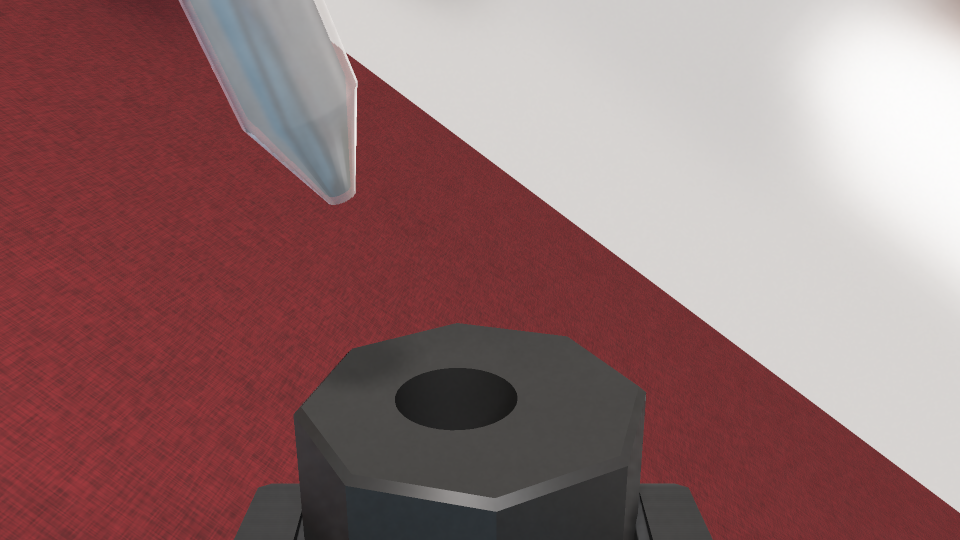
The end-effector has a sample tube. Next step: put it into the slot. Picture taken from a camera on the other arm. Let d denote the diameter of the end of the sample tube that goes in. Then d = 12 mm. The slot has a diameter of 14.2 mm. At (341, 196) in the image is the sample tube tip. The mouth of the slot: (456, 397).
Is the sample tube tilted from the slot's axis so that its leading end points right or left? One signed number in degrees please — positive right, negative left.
19
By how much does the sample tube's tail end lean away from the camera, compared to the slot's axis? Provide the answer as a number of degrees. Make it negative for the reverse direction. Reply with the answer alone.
-8
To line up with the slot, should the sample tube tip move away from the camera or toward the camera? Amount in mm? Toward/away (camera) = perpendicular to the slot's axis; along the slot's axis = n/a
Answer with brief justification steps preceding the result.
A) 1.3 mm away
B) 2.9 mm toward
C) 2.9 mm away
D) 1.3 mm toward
Leading end at (341, 196), slot at (456, 397)
Gap along the axis ≈ 25.7 mm
Pushed straight in, it lands at (355, 415)
Its miss has a component of 13.2 px toward the camera
Scale that way ≈ 4.52 px/mm
Offset = 13.2 / 4.52 = 2.9 mm
Answer: C
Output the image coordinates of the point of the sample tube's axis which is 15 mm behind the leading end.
(281, 62)
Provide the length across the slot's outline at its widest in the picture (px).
122
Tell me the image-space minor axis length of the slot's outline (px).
62
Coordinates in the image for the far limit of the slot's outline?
(452, 368)
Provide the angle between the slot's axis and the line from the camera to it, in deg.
60
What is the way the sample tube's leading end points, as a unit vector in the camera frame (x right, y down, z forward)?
[0.31, 0.81, 0.50]
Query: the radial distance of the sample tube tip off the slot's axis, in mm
11.9
